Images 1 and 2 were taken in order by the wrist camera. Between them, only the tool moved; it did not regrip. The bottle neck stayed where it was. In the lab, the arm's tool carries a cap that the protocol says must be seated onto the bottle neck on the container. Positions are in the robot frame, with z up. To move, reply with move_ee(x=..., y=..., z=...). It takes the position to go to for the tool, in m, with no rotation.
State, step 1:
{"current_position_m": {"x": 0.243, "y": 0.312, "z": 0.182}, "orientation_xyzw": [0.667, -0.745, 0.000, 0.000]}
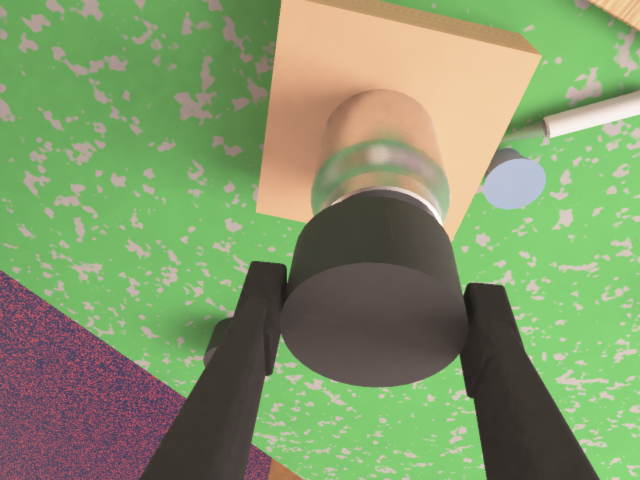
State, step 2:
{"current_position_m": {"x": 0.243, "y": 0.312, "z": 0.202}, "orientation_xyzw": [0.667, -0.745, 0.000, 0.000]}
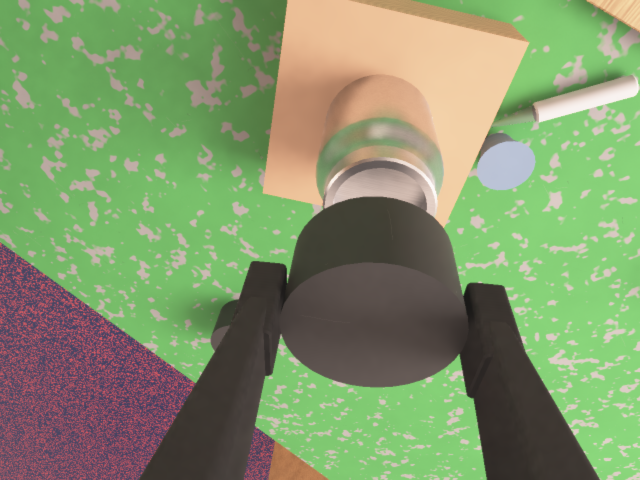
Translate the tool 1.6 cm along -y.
move_ee(x=0.243, y=0.296, z=0.202)

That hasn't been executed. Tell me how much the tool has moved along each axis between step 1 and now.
{"x": 0.000, "y": 0.000, "z": 0.020}
